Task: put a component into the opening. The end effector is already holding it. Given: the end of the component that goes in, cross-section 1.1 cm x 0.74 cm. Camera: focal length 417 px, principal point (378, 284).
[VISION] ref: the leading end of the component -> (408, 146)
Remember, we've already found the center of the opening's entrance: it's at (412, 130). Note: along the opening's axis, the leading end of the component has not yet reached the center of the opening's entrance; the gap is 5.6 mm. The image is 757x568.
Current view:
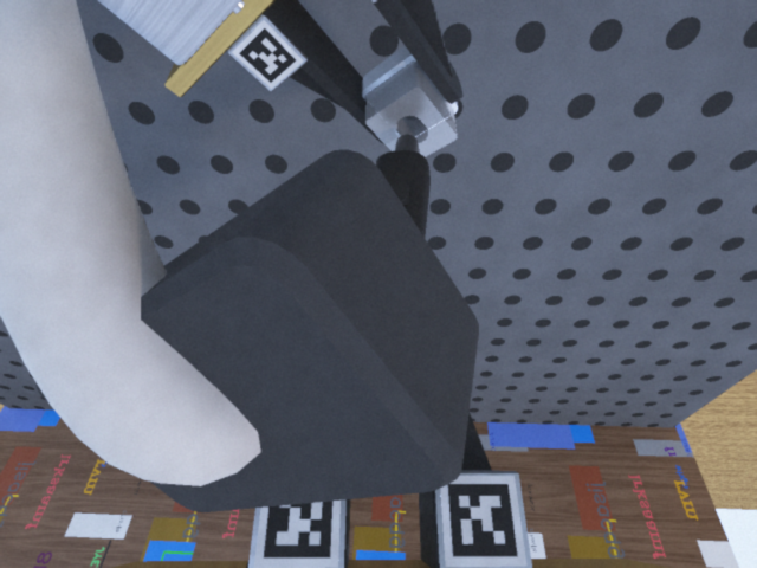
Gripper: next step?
Swing the component's tail end 8° right, pivoting on its tip. Roll it 27° counterclockwise, as seen from its tail end. Move the component 1.8 mm right and 2.0 mm closer to the camera. Then slide it straight in.

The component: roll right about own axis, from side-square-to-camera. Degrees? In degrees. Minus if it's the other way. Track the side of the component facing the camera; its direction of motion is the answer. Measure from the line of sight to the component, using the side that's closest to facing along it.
-14

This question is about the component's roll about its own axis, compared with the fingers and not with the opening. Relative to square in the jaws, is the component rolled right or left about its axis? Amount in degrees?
Left, 14°
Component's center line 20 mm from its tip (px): (401, 190)
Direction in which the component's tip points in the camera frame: [0.13, -0.86, 0.50]
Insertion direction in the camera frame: [0.00, -0.87, 0.50]
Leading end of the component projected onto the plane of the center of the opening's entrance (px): (407, 135)
